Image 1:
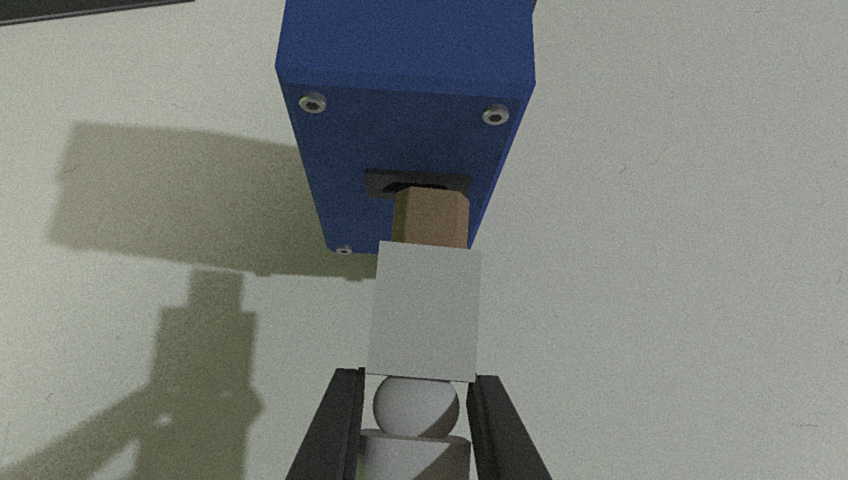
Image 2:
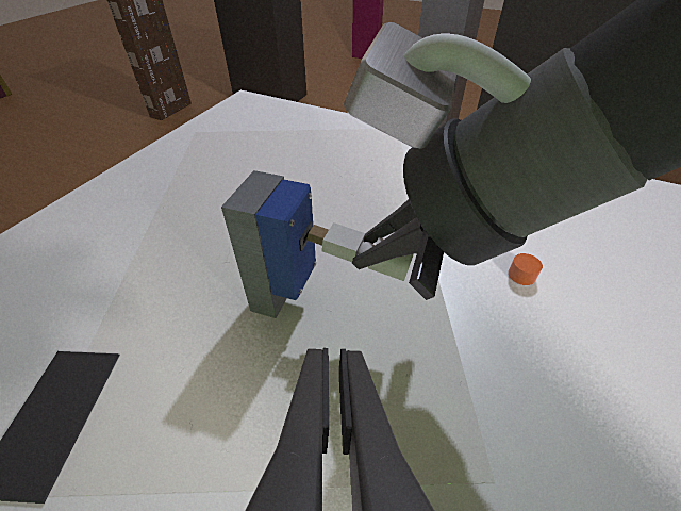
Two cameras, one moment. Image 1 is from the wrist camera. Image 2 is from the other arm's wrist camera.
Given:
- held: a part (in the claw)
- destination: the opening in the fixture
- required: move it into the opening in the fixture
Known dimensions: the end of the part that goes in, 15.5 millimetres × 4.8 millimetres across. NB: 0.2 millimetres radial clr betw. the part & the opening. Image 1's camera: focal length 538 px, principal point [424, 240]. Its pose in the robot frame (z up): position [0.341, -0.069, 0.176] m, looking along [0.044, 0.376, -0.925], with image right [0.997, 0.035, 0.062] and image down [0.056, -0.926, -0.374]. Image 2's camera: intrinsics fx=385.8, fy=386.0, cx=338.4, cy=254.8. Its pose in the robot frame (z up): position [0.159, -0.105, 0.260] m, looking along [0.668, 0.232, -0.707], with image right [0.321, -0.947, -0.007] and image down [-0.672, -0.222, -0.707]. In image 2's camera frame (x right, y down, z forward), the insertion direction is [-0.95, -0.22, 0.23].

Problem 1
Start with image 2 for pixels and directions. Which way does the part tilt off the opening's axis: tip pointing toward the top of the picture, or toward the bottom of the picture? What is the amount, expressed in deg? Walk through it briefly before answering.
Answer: Tip at [311, 231]
50 mm back along its center line: [377, 254]
If it were straight, that would be at [379, 246]
The difference has a component of 8.2 px toward the bottom of the picture
At about 1.46 px/mm, that's 8.2 / 1.46 = 5.6 mm
Its rear end leans asin(5.6 / 50) = 6° that way, so its tip points toward the top of the picture
Answer: up, 6°
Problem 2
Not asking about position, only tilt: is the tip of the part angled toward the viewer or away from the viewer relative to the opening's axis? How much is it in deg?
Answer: toward, 3°
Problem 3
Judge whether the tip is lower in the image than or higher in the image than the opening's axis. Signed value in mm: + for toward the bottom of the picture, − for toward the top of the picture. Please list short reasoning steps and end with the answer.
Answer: Tip at [311, 231], opening at [306, 236]
Gap along the axis ≈ 2.1 mm
Pushed straight in, it lands at [308, 230]
Its miss has a component of 6.1 px toward the top of the picture
Scale that way ≈ 1.41 px/mm
Offset = 6.1 / 1.41 = 4.3 mm
Answer: -4.3
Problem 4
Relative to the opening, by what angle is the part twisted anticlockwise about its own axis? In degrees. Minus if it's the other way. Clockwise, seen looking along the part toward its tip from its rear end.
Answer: -1
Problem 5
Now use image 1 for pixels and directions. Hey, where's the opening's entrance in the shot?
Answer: [417, 189]
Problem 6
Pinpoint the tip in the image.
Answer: [433, 192]
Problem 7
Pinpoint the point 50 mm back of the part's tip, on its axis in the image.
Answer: [412, 453]
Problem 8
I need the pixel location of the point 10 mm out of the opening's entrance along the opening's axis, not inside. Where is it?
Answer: [415, 232]
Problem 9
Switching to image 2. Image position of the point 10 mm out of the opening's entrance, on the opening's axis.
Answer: [320, 239]
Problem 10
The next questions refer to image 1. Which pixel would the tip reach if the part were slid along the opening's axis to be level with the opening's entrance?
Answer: [433, 183]
